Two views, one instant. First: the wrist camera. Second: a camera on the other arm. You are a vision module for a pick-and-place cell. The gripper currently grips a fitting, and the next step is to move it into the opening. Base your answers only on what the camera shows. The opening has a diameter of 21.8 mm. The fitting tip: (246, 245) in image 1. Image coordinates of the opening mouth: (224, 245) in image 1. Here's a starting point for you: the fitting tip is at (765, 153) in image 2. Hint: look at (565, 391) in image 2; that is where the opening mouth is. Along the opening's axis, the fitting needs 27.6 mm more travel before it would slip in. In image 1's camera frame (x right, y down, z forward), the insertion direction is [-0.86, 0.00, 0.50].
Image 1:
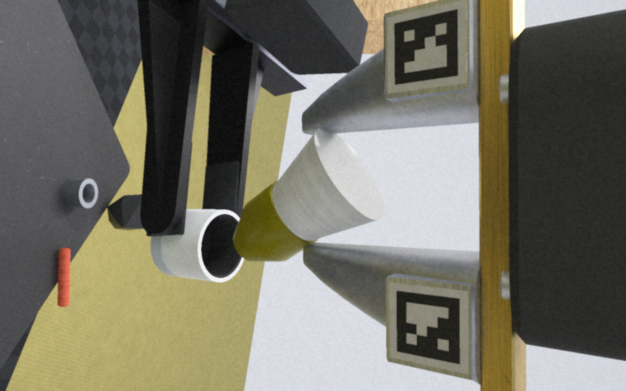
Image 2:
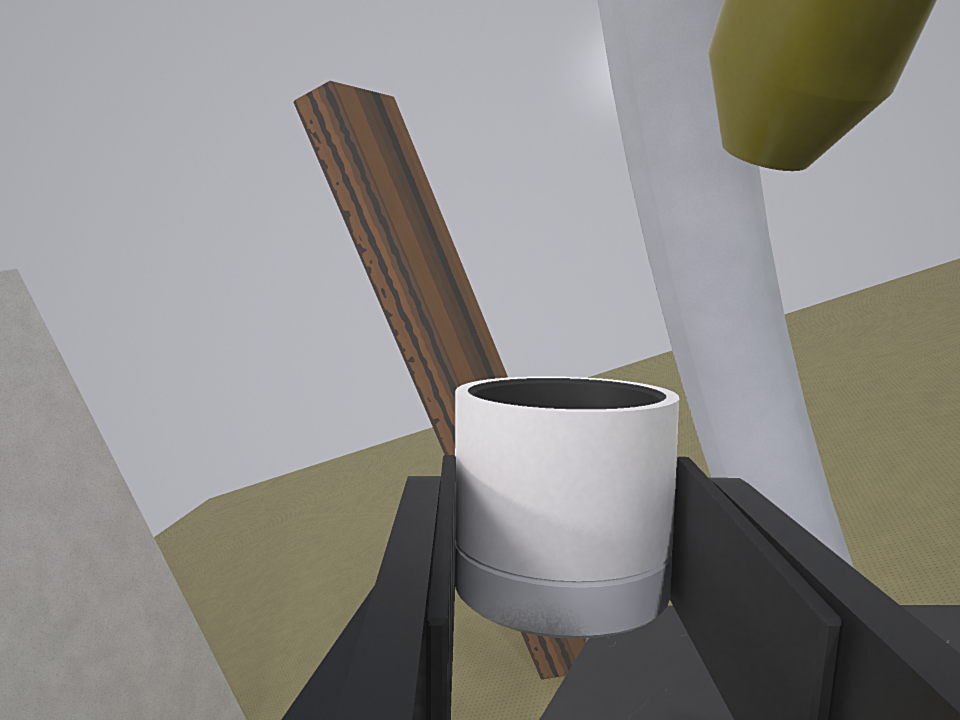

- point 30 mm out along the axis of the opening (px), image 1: (294, 251)
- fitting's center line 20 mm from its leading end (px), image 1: (297, 209)
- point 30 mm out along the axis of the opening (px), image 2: (572, 128)
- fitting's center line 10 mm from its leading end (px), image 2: (800, 62)
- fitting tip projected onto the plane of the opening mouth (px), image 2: (751, 392)
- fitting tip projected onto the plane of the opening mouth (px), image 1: (176, 240)
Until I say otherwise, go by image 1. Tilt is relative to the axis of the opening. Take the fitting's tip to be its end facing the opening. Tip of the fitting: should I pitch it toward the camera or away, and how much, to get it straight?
Toward, 5°
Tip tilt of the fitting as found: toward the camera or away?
As found, the tip is tilted 5° away from the camera.
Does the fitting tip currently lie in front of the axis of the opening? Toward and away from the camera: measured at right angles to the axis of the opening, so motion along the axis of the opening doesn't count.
yes
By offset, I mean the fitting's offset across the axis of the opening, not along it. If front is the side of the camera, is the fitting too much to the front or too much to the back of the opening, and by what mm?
Too much to the front, 22 mm.
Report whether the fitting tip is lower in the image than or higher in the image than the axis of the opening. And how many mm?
0 mm
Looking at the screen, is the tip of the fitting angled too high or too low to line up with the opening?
Too low
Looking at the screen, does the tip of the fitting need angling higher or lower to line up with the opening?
Higher
